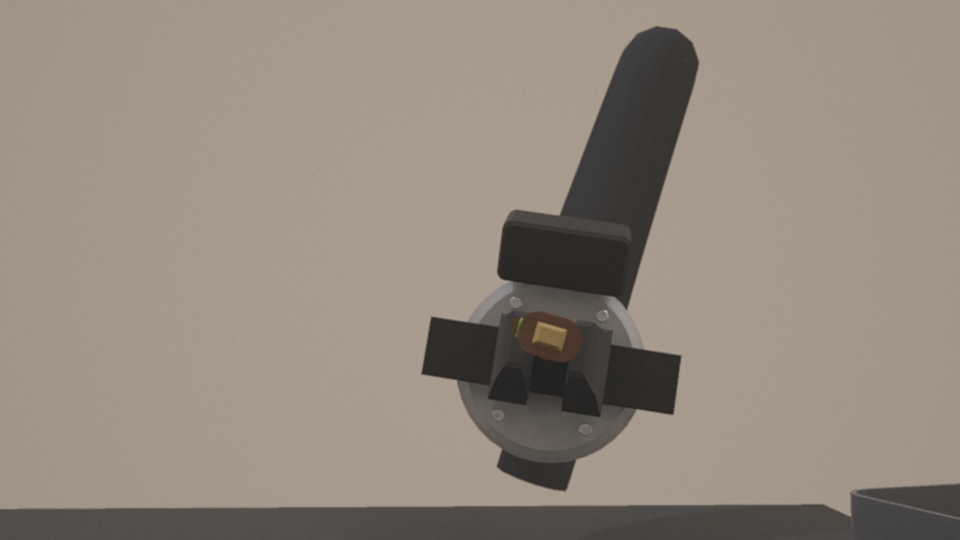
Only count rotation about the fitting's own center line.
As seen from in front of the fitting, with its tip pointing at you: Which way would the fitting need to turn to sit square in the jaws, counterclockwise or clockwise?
Counterclockwise
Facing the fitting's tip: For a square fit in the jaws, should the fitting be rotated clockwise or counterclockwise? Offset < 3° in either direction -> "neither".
Counterclockwise
